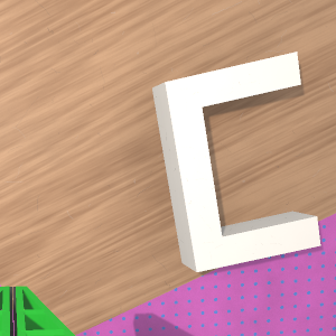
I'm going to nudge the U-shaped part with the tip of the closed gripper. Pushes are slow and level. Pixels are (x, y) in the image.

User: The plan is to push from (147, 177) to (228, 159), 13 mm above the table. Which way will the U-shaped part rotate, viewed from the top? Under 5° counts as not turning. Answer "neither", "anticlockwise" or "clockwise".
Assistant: clockwise
